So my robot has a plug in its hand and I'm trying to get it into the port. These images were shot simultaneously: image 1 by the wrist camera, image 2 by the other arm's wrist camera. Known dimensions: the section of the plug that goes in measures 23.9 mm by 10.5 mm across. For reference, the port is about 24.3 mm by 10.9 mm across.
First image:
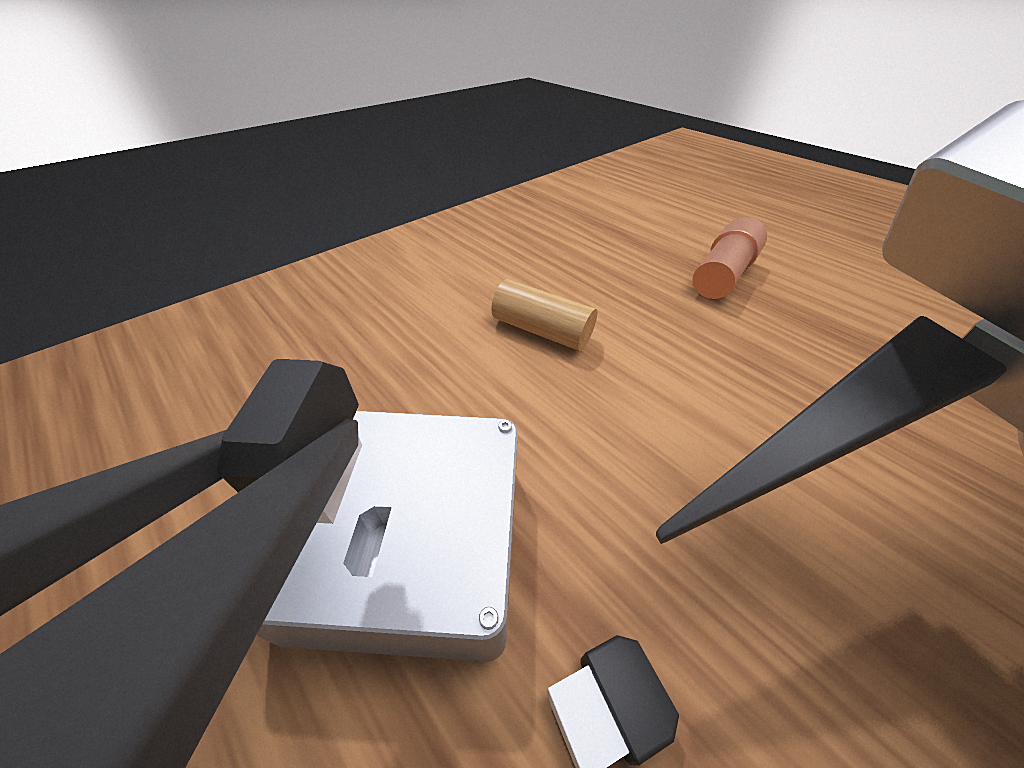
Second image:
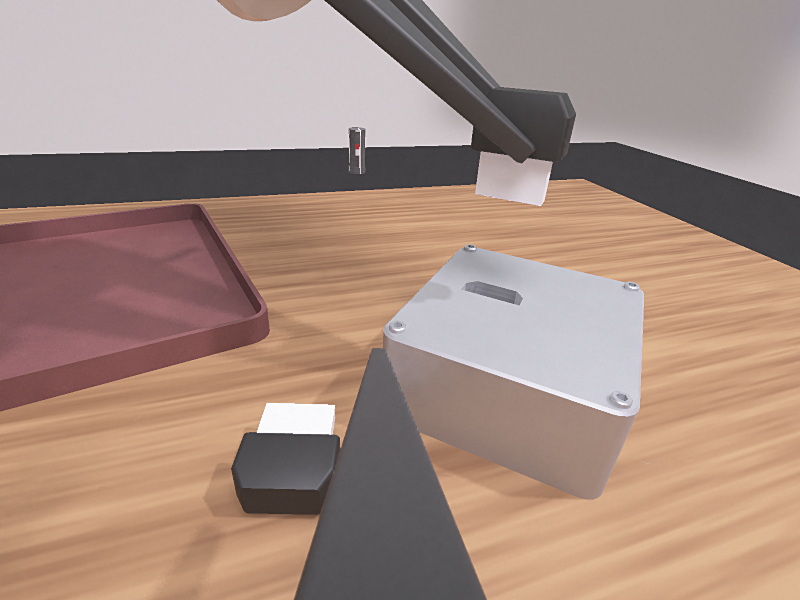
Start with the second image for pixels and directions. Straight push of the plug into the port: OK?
Yes. It's lined up and straight, so guide it straight in.
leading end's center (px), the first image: [330, 480]
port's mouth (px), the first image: [367, 539]
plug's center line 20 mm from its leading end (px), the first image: [303, 438]
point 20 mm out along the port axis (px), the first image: [350, 513]
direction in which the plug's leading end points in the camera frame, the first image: [-0.01, 0.68, 0.74]
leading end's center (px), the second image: [510, 196]
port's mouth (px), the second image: [493, 291]
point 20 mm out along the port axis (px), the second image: [501, 246]
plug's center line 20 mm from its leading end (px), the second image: [520, 139]
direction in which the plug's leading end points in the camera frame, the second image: [-0.05, 0.86, 0.51]
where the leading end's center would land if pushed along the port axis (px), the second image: [493, 291]
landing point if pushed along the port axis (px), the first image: [367, 539]
